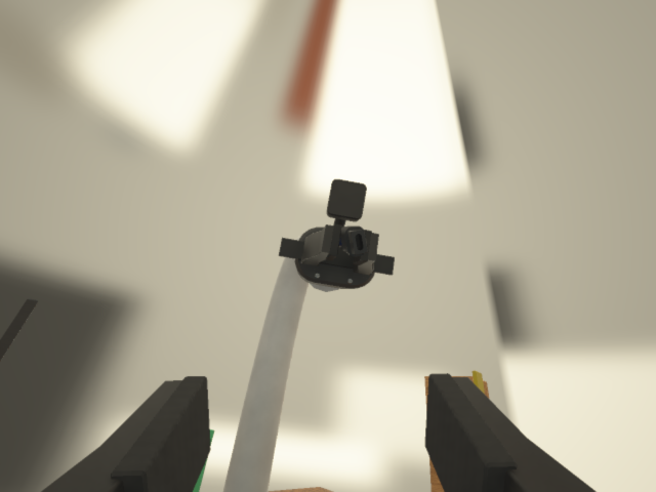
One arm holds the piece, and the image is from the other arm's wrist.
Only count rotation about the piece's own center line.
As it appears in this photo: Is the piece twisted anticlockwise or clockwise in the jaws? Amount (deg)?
20° anticlockwise
